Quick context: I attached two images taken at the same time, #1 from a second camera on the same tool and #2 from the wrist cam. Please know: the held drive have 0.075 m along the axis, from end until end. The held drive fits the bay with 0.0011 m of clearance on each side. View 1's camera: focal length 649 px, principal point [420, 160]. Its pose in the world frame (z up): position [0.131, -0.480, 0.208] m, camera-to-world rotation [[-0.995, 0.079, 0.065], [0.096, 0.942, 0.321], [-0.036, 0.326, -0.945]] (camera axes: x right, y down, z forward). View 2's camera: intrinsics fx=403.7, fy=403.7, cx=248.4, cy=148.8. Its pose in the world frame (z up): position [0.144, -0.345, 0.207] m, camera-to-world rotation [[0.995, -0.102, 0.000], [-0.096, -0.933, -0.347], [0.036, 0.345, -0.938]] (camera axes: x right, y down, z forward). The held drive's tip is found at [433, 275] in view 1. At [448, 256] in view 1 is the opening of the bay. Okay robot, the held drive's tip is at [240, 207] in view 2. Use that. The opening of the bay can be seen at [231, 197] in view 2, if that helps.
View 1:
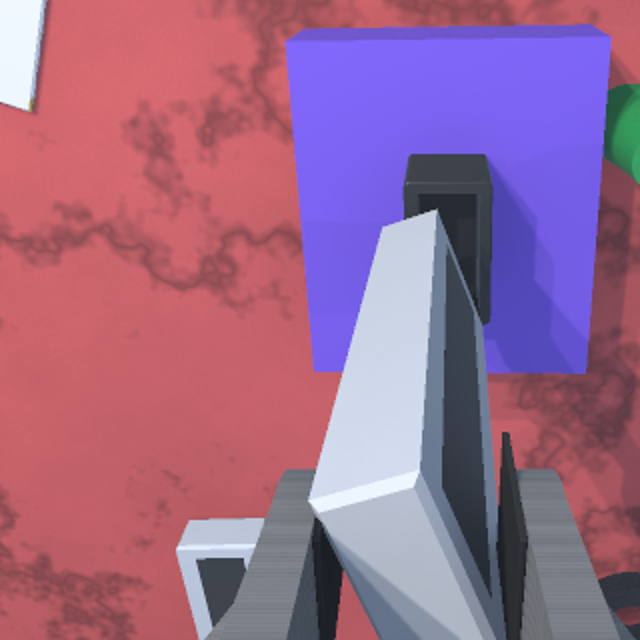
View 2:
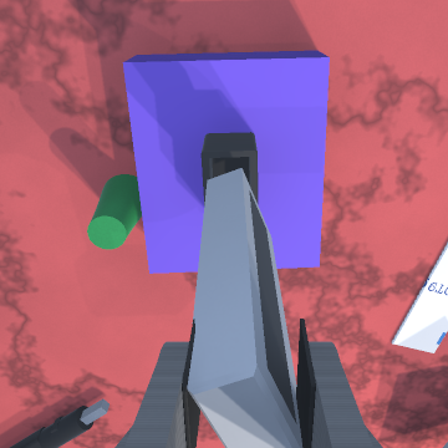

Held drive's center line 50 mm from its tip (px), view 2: [246, 321]
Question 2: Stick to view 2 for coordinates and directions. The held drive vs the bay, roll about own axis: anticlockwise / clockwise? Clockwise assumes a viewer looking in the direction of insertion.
Anticlockwise
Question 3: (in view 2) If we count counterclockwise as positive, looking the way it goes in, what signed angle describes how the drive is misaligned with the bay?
20°
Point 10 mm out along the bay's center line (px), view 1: [448, 278]
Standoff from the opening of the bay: 8 mm
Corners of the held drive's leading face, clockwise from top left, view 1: [388, 228], [434, 213], [476, 321], [432, 334]
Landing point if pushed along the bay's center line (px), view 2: [239, 196]
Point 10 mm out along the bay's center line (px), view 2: [230, 210]
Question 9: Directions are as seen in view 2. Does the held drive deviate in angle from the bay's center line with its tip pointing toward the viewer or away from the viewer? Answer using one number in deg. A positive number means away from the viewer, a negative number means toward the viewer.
-3
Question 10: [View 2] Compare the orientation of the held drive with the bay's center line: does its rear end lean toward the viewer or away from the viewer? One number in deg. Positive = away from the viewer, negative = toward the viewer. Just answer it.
3
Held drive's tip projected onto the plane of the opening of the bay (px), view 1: [434, 257]
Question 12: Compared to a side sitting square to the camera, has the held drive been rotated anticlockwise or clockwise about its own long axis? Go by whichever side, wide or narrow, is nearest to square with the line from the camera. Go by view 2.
Anticlockwise
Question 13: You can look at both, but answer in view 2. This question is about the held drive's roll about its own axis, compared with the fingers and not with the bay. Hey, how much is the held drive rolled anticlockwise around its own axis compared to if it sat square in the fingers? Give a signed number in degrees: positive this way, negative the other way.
21
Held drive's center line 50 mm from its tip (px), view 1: [423, 434]
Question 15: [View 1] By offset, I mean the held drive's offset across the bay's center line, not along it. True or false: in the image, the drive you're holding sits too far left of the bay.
True
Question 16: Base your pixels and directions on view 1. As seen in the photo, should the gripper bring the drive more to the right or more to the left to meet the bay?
It should bring it more to the right.
